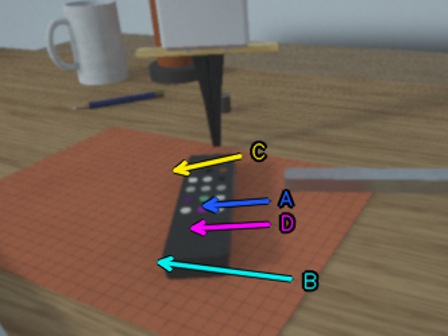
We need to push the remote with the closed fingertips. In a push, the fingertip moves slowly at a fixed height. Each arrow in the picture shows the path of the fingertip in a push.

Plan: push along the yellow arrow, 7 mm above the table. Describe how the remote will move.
It slides, and turns counterclockwise by about 15° (seen from above).
